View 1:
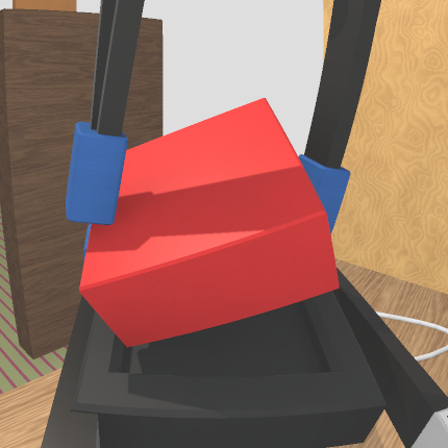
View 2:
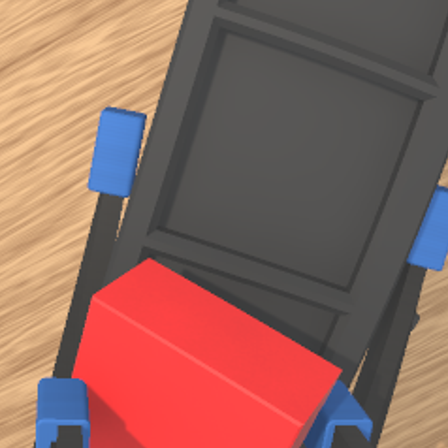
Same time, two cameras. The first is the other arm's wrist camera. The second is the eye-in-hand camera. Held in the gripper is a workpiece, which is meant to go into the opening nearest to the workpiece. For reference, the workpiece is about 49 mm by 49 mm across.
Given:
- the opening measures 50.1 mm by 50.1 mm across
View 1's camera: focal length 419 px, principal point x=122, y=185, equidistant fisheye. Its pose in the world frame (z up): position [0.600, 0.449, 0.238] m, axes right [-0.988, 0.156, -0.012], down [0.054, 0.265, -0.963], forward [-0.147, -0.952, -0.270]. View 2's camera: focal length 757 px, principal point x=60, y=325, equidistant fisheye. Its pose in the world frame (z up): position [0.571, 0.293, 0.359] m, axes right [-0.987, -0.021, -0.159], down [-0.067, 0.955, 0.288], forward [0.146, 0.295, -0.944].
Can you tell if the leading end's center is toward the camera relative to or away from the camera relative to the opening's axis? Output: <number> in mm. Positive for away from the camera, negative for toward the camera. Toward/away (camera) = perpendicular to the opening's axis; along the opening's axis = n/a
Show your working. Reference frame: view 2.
View 2: leading end at x=210, y=392, opening at x=212, y=375
View 1: leading end at x=219, y=246, opening at x=220, y=302
Let g be the gap along the axis, d the offset away from view 2's camera, and s the offset to the right in view 2
s ≈ -0.7 mm
In view 2 it looks 4.0 mm out along the axis: 0.45 g + 0.89 d = 4.0
In view 1 it looks 14.2 mm out along the axis: 0.79 g - 0.51 d + 0.32 s = 14.2
Solving: g = 16.0 mm, d = -3.6 mm
Answer: -3.6
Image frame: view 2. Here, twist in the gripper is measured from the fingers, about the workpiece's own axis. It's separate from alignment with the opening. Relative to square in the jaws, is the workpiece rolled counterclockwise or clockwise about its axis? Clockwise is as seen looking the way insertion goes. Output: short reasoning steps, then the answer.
Across its leading end, its midline runs from x=127, y=341 to x=297, y=447
Square in the fingers, that would run from x=124, y=356 to x=303, y=432
So it's rolled about 11° clockwise
Answer: clockwise
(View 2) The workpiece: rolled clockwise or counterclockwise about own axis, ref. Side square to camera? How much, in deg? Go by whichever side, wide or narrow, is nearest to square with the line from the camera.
counterclockwise, 16°
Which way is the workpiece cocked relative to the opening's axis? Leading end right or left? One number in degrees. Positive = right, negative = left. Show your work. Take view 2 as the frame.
Leading end at x=210, y=392
20 mm back along its center line: x=166, y=437
If it were straight, that would be at x=210, y=438
The difference has a component of 44.6 px left
At about 4.72 px/mm, that's 44.6 / 4.72 = 9.4 mm
Its back end leans asin(9.4 / 20) = 28° that way, so its leading end points right
Answer: 28
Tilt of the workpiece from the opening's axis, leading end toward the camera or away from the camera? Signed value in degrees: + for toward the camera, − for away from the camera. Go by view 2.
3
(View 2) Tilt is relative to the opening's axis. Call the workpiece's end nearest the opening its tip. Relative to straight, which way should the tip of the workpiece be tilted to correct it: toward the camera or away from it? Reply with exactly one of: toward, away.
away
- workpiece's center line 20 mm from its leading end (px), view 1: x=192, y=188
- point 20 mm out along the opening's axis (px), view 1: x=230, y=238
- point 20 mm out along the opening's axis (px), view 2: x=213, y=415
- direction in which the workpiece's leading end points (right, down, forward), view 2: [0.60, -0.41, 0.68]
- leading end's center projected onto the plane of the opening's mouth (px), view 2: x=209, y=362
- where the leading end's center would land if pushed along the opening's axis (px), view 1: x=212, y=295
